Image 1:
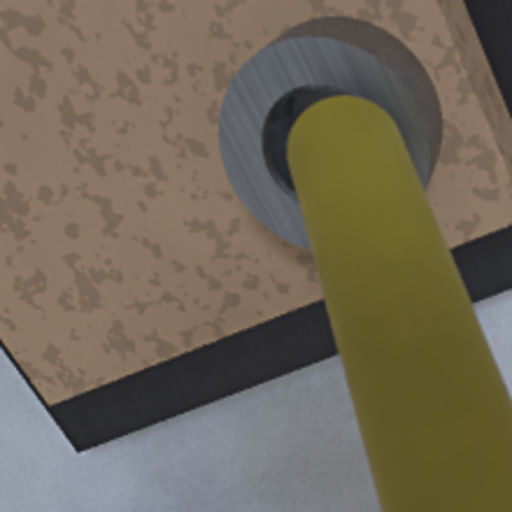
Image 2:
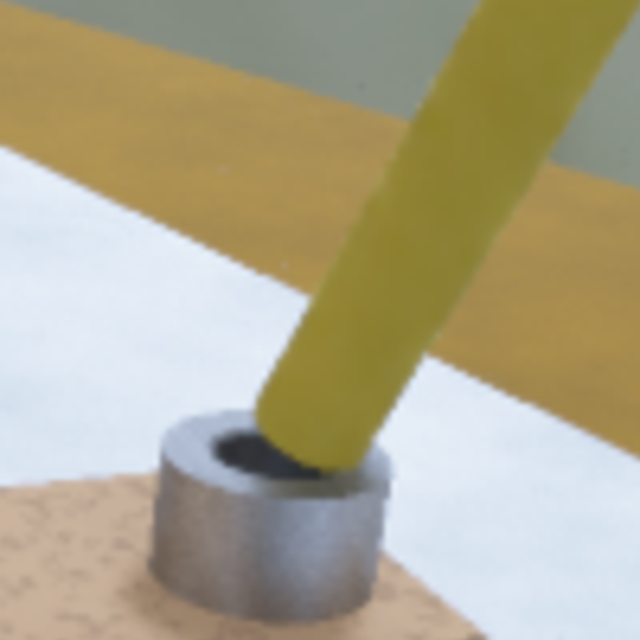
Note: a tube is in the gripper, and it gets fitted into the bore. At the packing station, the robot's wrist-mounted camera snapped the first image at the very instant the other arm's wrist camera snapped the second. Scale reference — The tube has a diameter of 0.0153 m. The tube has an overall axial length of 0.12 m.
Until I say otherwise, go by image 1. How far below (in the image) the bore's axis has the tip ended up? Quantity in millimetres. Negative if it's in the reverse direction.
-0.5
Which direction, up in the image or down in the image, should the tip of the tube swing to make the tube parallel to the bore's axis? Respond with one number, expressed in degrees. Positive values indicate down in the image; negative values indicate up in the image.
12
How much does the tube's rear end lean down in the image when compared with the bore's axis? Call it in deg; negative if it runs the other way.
12
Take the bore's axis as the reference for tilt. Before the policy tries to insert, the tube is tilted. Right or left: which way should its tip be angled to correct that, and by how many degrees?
Right, 18 degrees
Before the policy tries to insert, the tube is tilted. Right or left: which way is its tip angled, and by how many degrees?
Left, 18 degrees
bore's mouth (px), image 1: (324, 150)
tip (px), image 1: (345, 152)
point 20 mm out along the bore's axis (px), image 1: (291, 194)
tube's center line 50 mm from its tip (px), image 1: (422, 375)
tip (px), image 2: (308, 430)
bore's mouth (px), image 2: (277, 453)
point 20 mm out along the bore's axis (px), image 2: (297, 298)
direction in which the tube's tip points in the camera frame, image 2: [-0.37, 0.71, 0.59]
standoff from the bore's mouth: 3.0 mm
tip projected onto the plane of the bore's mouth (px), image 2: (305, 453)
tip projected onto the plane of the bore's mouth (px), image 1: (349, 146)
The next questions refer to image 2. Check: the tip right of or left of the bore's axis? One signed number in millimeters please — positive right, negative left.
3.4
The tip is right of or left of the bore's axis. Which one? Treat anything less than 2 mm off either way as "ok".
right
